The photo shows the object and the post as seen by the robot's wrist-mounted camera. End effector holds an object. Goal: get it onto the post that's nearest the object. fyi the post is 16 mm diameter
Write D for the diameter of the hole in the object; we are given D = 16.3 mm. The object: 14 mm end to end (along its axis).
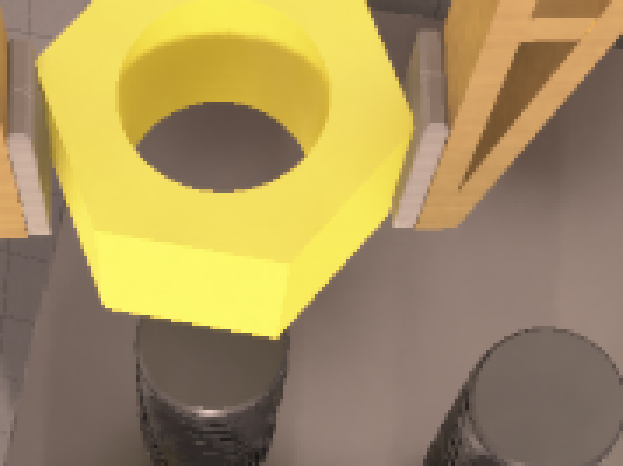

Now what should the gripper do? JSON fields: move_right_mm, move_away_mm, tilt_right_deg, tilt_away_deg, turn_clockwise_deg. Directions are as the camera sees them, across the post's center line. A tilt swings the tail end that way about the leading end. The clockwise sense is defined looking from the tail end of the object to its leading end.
{"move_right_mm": 0.3, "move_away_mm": -6.3, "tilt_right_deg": 0, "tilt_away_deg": 0, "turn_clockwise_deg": 0}

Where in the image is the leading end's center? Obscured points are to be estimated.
(218, 187)

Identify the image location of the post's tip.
(212, 340)

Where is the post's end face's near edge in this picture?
(208, 409)

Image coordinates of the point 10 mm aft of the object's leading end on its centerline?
(222, 120)

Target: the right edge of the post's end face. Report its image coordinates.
(286, 343)

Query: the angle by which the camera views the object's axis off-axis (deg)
30°

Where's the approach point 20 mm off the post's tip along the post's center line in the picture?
(218, 242)

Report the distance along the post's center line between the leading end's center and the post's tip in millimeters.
17.7 mm

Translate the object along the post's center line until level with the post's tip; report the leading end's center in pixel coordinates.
(213, 280)
